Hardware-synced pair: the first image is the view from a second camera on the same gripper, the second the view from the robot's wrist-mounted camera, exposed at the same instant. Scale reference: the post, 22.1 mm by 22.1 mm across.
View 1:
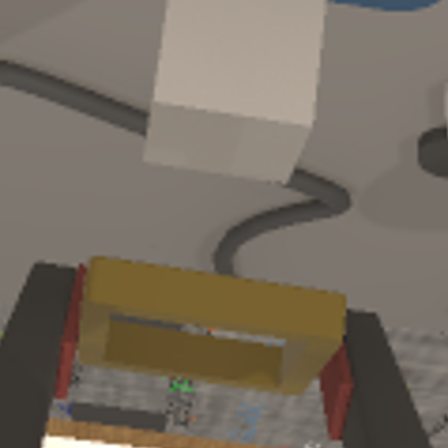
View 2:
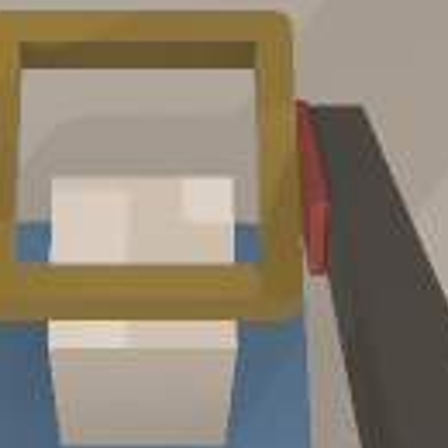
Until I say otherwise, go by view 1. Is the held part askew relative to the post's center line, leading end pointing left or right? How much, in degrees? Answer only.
0.2° right

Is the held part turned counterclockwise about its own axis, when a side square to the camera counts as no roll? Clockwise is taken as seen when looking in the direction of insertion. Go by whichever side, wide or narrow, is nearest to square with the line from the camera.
No

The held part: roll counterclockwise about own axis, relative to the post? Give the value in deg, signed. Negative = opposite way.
0.0
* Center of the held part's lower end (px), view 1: [206, 309]
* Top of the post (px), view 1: [223, 145]
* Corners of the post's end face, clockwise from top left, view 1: [153, 101], [312, 126], [286, 184], [142, 161]
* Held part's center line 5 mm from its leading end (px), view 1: [201, 344]
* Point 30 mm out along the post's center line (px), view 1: [197, 345]
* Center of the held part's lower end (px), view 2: [137, 174]
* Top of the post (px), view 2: [142, 260]
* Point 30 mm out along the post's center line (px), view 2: [142, 149]
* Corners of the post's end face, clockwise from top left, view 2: [52, 177], [232, 176], [237, 347], [48, 347]
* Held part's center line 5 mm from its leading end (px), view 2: [137, 153]
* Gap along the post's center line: 24.9 mm
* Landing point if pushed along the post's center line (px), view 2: [138, 263]
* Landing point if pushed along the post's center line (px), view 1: [227, 144]
